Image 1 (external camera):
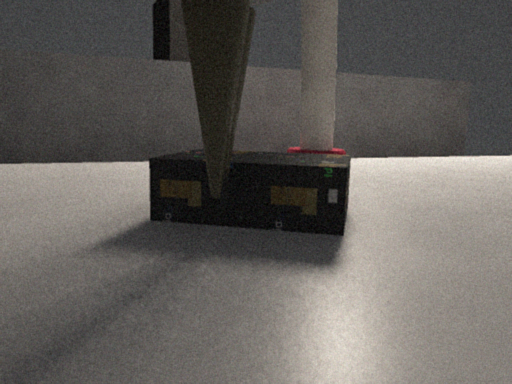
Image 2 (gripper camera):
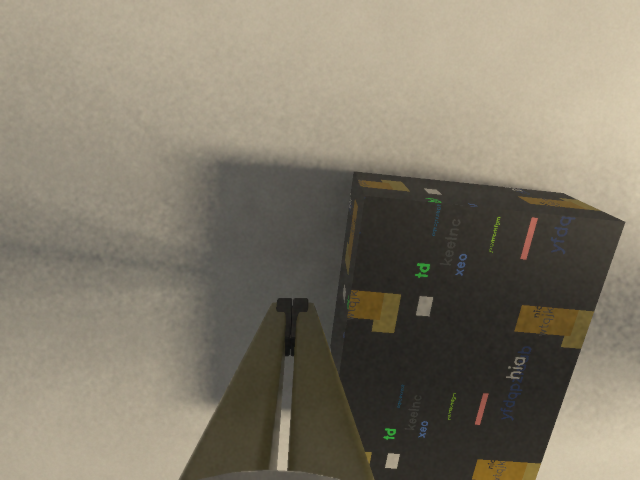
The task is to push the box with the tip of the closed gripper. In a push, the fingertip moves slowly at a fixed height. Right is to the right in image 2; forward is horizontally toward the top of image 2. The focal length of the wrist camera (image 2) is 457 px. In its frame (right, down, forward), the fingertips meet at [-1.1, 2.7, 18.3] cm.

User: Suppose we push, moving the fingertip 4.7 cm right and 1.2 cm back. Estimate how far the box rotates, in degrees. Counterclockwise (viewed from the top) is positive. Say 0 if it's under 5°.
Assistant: 0
